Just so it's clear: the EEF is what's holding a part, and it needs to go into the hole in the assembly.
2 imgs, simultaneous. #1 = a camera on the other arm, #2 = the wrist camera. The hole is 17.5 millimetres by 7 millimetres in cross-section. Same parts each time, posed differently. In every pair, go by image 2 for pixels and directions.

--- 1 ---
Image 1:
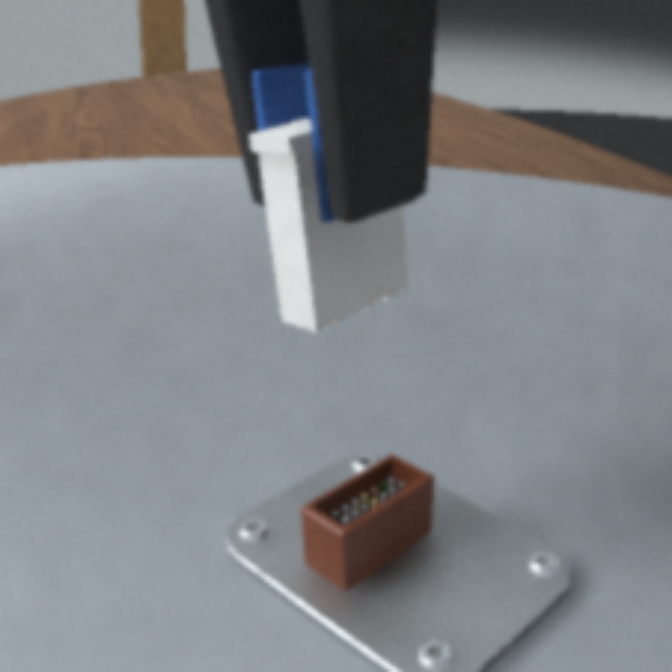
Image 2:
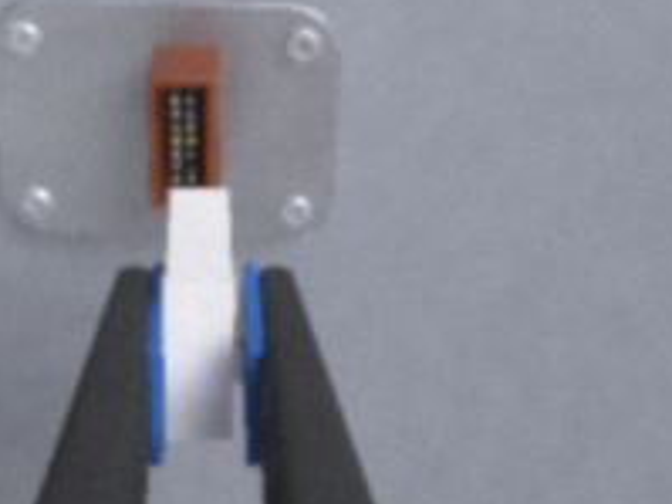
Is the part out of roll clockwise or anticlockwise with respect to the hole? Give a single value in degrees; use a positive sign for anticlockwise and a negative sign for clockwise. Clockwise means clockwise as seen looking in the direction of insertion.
0
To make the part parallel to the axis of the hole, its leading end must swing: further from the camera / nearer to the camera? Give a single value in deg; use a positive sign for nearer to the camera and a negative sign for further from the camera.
4
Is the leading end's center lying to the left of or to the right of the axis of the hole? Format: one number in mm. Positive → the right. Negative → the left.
4
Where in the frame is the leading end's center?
[199, 253]
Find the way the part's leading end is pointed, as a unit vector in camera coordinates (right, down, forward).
[0.00, -0.50, 0.87]

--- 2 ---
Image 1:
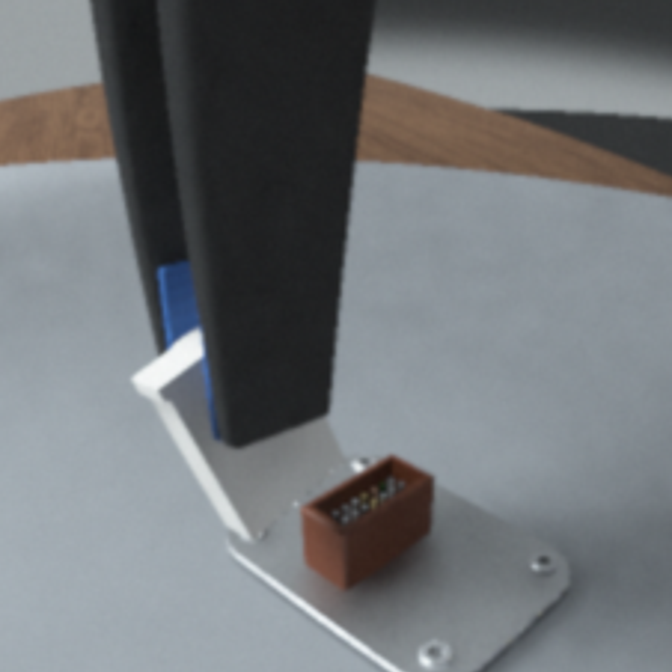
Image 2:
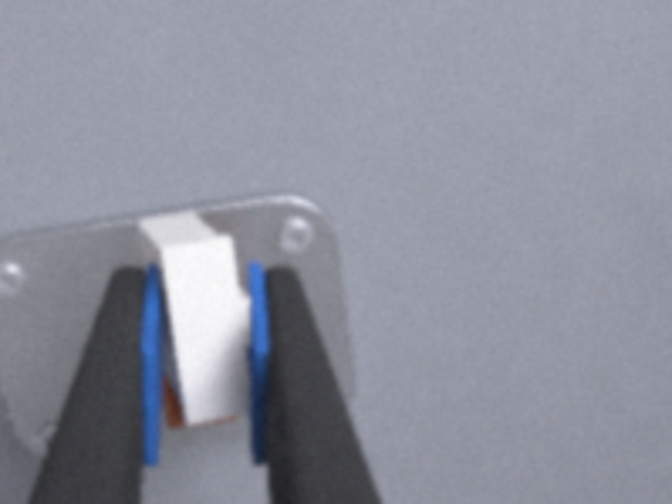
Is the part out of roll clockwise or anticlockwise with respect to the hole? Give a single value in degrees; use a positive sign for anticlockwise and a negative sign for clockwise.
-3
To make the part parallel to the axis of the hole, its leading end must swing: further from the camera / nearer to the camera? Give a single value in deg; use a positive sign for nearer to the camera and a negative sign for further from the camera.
18
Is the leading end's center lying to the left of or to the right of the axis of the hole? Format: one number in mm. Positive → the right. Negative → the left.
-2
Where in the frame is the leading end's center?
[174, 286]
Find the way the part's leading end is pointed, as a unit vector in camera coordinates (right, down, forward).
[-0.16, -0.21, 0.96]

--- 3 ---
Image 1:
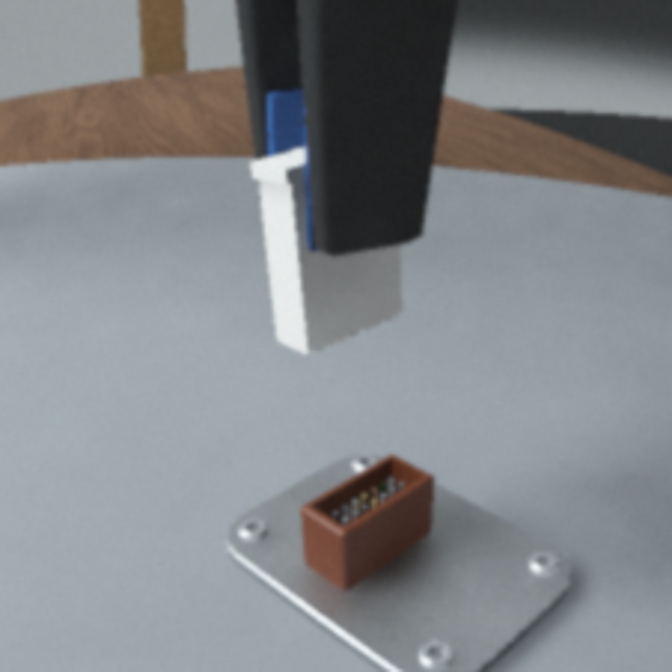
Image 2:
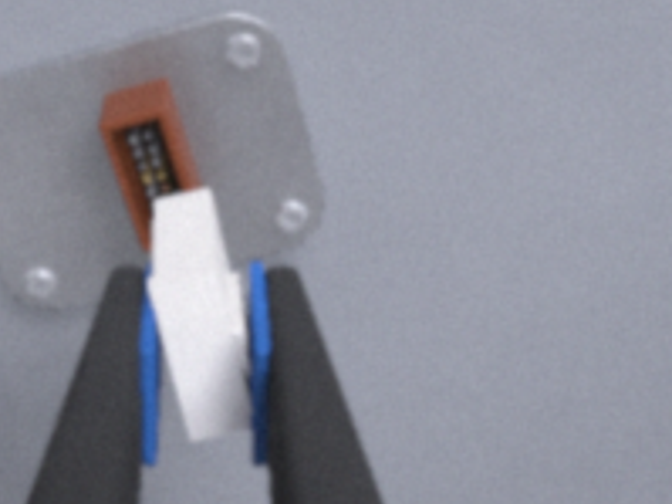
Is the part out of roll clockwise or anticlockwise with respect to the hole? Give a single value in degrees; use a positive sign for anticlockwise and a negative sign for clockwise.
-4
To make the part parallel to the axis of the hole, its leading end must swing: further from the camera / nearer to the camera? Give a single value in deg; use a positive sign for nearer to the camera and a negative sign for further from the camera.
3
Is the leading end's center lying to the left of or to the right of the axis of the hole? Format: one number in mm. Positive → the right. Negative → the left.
6
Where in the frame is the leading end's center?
[198, 258]
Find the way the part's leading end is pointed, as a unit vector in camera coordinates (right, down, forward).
[-0.03, -0.45, 0.89]

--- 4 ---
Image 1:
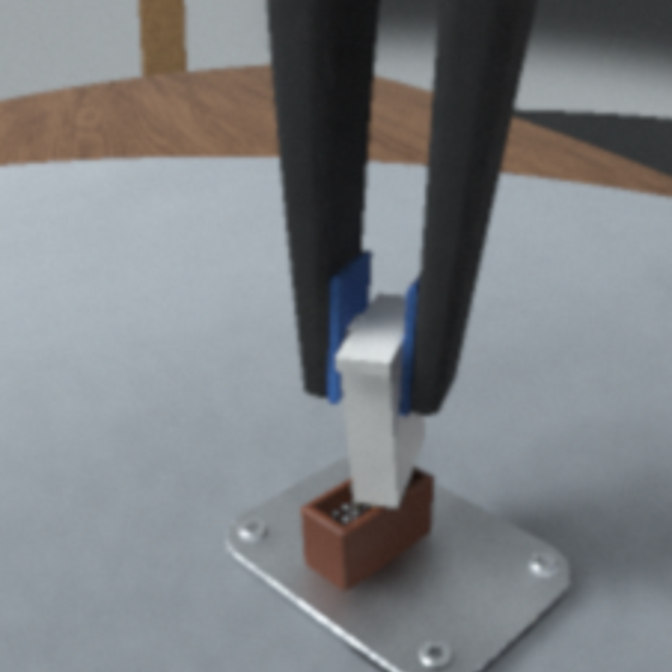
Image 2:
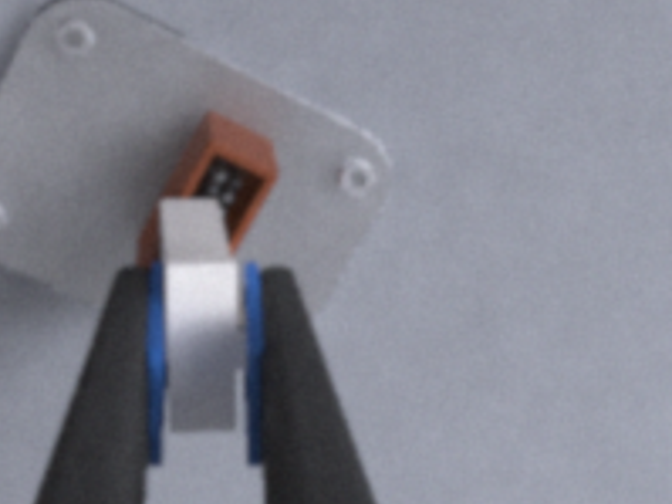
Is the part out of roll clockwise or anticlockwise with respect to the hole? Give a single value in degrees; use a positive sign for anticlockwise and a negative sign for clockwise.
28
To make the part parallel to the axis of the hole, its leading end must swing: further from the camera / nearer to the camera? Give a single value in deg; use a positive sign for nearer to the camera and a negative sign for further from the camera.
5
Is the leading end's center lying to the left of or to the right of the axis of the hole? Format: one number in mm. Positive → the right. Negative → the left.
-2
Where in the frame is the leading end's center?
[189, 267]
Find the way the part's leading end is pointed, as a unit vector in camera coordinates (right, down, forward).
[-0.06, -0.37, 0.93]

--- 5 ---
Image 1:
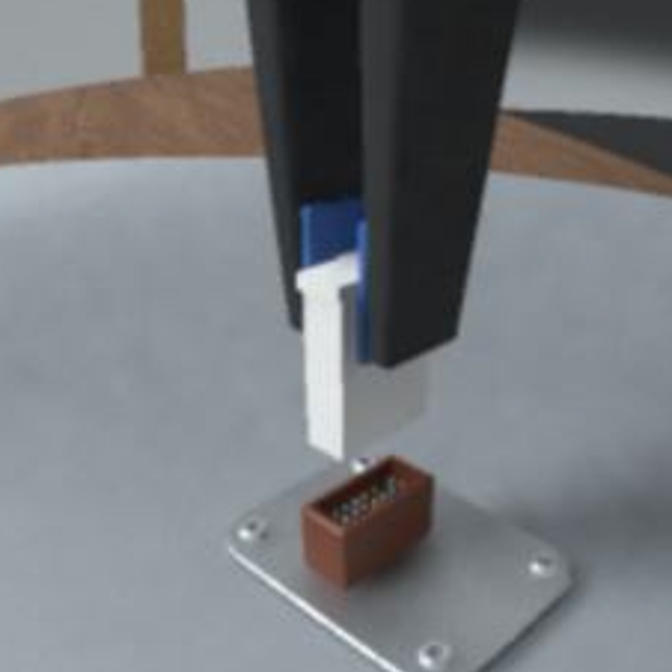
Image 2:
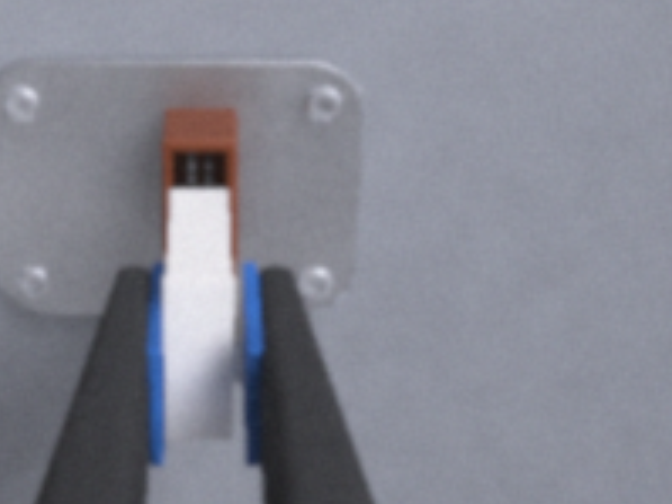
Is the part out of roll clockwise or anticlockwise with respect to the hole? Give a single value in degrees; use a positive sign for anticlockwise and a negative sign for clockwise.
0
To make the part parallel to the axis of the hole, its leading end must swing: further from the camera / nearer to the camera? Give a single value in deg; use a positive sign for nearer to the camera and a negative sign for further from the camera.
0
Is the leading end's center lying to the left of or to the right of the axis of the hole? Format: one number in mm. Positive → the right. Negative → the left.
0
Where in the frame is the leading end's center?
[199, 253]
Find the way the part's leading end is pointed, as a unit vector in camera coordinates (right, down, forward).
[0.00, -0.50, 0.87]

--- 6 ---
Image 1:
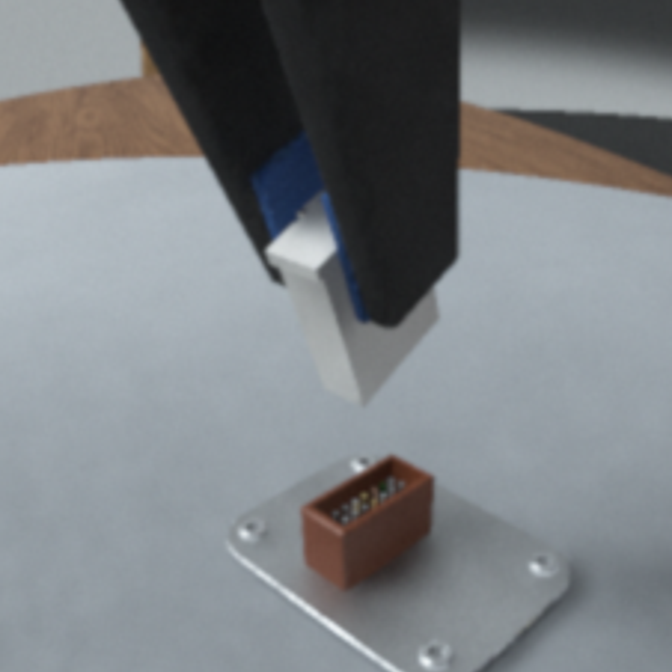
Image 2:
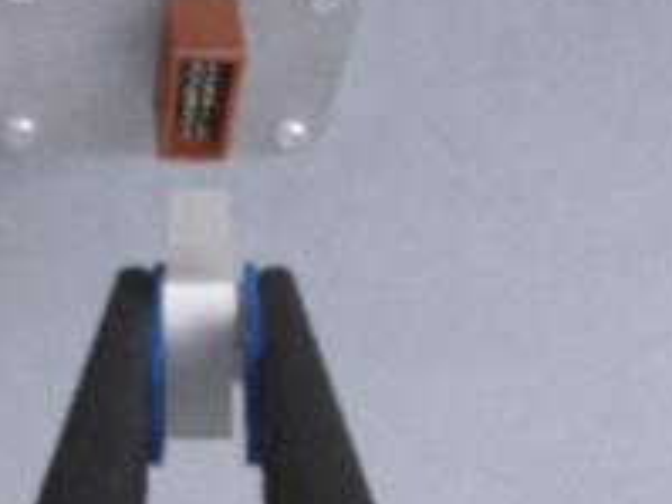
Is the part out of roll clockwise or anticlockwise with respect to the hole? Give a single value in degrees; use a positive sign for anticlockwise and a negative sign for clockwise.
6
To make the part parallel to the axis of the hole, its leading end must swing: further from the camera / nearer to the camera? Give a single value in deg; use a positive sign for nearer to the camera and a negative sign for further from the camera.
25
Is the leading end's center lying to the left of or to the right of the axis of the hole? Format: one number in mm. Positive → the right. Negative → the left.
-2
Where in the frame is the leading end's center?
[199, 253]
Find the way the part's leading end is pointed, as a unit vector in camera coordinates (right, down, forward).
[0.00, -0.50, 0.87]
